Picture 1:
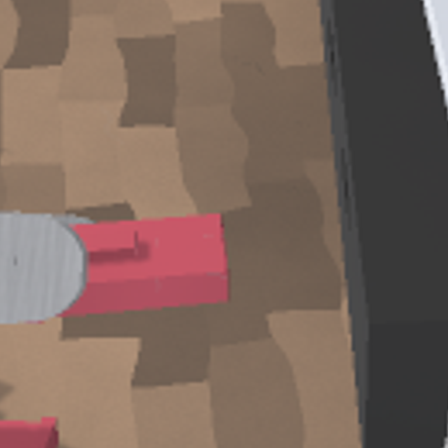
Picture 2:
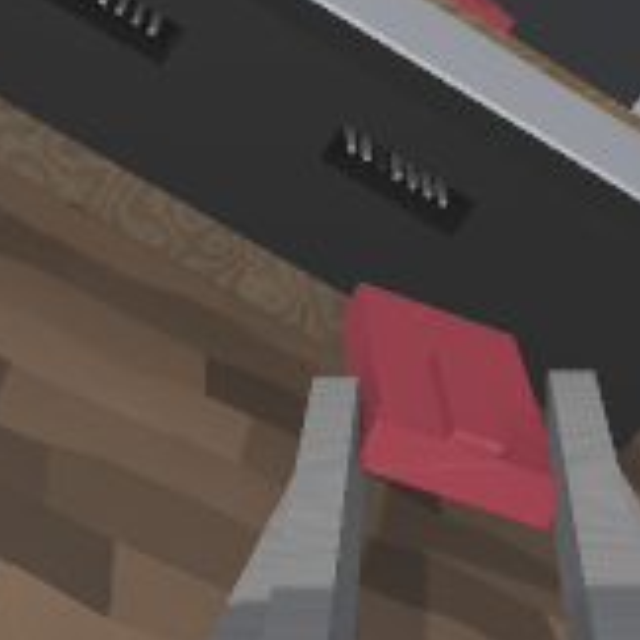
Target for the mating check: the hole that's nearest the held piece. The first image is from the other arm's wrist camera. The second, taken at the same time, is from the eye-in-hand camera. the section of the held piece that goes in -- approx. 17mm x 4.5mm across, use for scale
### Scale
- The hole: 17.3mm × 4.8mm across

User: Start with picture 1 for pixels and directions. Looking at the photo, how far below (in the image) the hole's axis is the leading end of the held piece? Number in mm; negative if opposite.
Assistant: 9.0

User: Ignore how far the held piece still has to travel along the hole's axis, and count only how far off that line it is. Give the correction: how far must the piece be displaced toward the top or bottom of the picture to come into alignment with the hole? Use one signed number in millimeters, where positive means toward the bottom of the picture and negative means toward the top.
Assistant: -9.0 mm

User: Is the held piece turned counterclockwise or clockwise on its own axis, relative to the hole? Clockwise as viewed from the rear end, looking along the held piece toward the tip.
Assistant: Counterclockwise

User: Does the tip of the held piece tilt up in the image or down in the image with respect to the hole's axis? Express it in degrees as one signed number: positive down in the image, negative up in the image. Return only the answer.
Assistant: -3

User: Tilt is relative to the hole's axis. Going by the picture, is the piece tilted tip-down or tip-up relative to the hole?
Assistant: tip-up

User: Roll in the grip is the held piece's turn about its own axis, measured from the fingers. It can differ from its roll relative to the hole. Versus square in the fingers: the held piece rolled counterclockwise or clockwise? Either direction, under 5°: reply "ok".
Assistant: Clockwise

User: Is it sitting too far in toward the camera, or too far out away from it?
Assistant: Too far in toward the camera

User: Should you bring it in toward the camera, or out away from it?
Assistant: Out away from it

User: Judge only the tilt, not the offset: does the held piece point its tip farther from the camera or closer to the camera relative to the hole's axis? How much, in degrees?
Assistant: Farther, 3°

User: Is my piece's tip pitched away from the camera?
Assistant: Yes.
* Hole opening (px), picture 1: (346, 185)
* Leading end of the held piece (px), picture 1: (225, 255)
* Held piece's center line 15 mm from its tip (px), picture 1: (112, 265)
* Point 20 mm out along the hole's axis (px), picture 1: (200, 190)
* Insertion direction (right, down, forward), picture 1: [0.98, -0.02, 0.17]
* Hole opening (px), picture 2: (398, 181)
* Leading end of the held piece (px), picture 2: (427, 326)
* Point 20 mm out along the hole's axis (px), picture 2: (408, 259)
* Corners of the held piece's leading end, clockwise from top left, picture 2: (359, 280), (512, 334), (493, 370), (341, 317)
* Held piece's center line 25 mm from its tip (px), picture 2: (462, 471)
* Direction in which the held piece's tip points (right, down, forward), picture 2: [-0.12, -0.34, 0.93]
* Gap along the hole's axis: 16.6 mm
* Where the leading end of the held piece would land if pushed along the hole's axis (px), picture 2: (417, 256)
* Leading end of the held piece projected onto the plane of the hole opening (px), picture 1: (348, 251)
